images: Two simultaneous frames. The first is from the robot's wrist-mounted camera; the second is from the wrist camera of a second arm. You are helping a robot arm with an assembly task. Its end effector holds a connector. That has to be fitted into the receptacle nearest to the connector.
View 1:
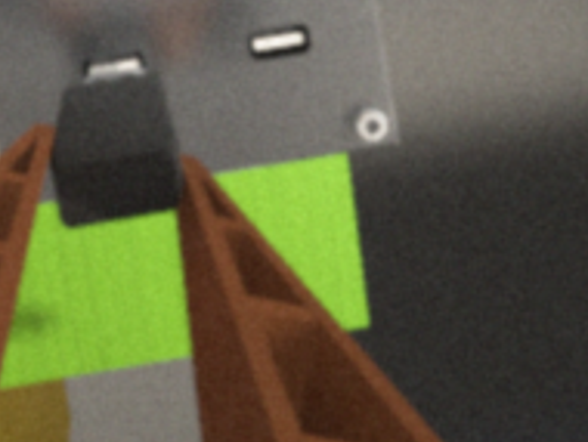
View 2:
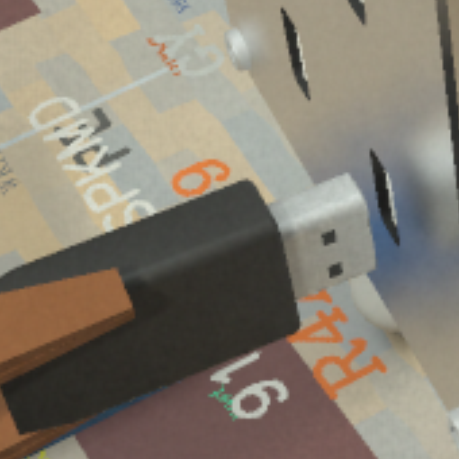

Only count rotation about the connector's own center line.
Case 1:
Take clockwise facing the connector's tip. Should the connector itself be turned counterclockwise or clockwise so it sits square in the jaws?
counterclockwise
